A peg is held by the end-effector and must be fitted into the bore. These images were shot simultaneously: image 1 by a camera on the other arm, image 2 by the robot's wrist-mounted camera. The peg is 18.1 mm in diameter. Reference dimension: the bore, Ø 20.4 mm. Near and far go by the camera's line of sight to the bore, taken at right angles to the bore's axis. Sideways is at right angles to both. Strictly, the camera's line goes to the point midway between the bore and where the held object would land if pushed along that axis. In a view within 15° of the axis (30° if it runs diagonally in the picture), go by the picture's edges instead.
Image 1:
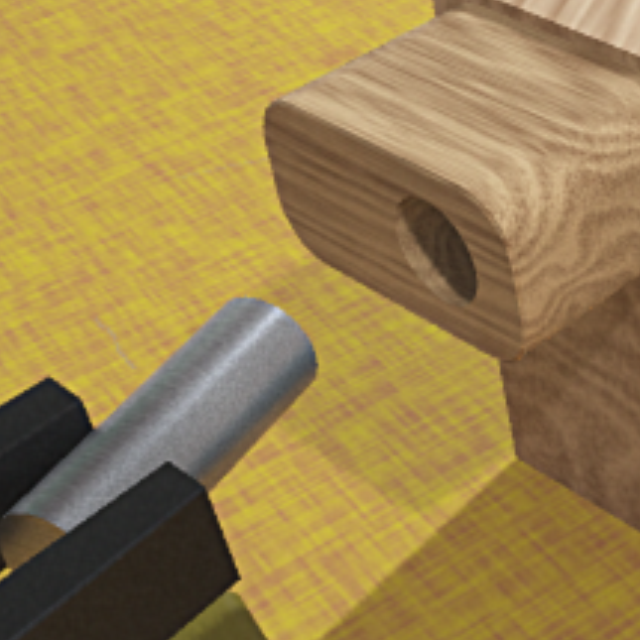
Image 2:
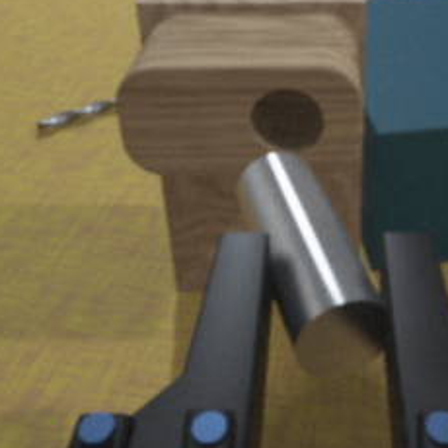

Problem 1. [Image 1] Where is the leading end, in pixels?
(267, 344)
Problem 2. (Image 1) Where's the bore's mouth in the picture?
(435, 251)
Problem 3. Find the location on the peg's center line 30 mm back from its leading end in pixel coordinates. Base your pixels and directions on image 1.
(140, 474)
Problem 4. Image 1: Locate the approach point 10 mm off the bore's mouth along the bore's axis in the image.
(387, 281)
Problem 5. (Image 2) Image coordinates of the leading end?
(275, 186)
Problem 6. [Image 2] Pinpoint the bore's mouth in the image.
(286, 122)
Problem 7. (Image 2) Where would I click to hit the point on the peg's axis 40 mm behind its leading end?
(329, 307)
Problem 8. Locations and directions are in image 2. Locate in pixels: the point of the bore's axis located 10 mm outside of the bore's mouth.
(285, 141)
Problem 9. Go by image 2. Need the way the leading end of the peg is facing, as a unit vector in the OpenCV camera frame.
[-0.31, -0.48, 0.82]
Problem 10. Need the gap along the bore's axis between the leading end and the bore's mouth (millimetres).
32.2 mm
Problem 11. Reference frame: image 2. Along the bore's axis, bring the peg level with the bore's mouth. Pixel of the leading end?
(282, 119)
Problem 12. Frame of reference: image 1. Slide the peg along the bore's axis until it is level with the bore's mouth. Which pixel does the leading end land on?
(430, 244)
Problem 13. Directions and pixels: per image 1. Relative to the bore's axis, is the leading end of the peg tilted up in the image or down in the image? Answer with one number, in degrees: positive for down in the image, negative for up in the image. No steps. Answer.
-12
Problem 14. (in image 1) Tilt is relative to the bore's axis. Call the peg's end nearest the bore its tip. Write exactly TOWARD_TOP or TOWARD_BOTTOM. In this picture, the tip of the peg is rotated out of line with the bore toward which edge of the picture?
TOWARD_TOP
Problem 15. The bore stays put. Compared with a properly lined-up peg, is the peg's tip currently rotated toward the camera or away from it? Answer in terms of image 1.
The tip is rotated 14° away from the camera.
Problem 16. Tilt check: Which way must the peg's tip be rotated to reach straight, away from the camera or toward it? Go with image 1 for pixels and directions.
The tip must be rotated 14° toward the camera.
